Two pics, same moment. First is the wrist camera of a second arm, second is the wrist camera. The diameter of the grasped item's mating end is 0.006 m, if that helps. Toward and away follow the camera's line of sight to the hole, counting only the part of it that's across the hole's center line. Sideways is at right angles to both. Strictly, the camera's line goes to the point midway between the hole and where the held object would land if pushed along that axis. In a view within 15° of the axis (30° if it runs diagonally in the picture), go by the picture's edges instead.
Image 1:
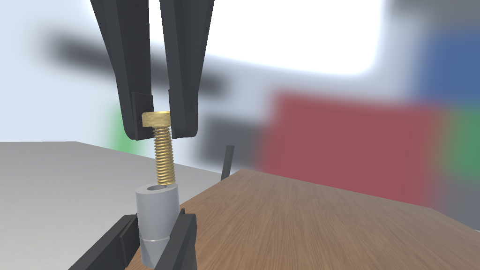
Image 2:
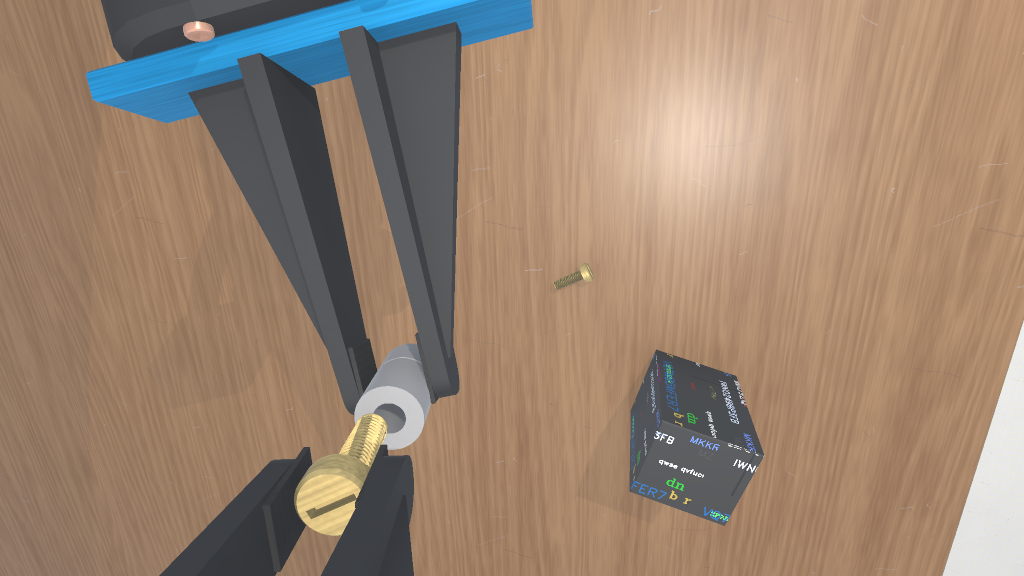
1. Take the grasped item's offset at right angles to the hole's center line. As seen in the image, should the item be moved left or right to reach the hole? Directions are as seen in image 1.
Left

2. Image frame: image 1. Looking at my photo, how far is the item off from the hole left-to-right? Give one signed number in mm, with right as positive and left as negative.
+3.1 mm

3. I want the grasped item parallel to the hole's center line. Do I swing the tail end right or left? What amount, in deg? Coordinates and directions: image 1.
0 degrees
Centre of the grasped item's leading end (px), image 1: (166,183)
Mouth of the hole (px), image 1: (157,187)
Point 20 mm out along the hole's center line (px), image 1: (151,126)
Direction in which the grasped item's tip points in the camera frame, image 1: [0.06, 0.99, 0.08]
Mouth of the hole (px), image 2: (389,418)
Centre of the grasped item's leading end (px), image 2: (372,427)
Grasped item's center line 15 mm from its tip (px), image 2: (348,472)
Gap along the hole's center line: 1.2 mm
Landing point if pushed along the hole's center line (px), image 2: (374,423)
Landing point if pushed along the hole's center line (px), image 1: (166,186)
